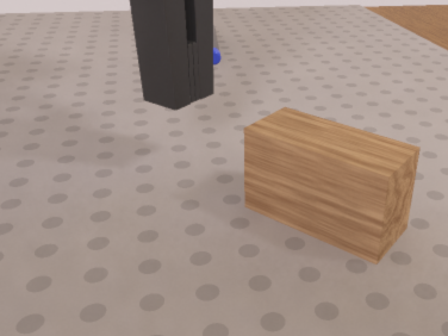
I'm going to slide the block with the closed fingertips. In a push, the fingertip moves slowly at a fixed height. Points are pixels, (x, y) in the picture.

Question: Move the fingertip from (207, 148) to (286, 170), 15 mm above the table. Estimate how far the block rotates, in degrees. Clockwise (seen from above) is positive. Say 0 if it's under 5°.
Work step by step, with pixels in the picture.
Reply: In the picture, it goes mostly right.
The center of mass is at (326, 179).
The push's line passes through the center of mass.
Pushing right, through the center of mass, slides it with almost no turn.
Answer: 0
